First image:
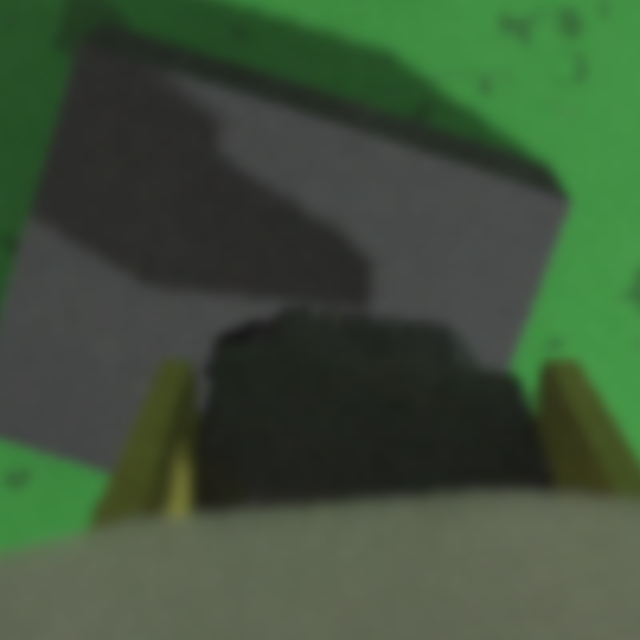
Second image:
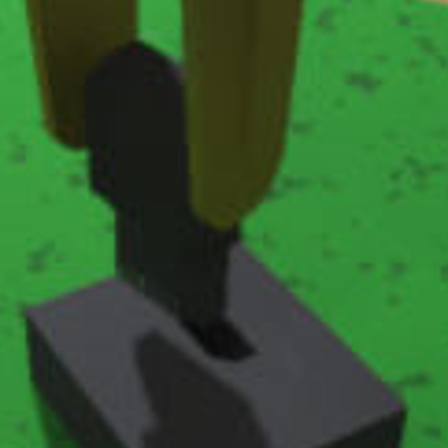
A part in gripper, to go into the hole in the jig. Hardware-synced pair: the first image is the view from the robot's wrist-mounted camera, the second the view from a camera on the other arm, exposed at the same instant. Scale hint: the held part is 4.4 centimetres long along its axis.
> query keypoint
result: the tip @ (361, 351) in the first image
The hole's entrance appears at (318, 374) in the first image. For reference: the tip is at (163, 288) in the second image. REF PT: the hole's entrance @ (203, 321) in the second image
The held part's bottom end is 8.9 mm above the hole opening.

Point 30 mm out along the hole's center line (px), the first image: (316, 489)
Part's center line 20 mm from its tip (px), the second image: (163, 195)
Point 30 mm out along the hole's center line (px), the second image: (206, 184)
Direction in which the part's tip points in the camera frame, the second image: [0.04, 0.78, 0.63]
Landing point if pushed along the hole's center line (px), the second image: (163, 326)
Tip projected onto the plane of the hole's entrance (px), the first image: (359, 323)
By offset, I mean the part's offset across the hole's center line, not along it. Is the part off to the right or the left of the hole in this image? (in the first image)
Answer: The right
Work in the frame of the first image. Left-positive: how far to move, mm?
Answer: 4 mm
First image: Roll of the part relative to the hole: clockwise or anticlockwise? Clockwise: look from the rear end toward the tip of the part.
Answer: Anticlockwise
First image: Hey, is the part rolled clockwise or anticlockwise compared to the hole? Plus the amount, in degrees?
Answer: 12.1° anticlockwise
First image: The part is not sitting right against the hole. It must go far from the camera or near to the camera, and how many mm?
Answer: Far from the camera, by 6 mm.
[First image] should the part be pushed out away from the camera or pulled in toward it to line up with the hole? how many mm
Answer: pushed out away from the camera, 6 mm
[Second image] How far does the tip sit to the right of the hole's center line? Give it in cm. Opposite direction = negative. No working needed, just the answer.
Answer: -0.7
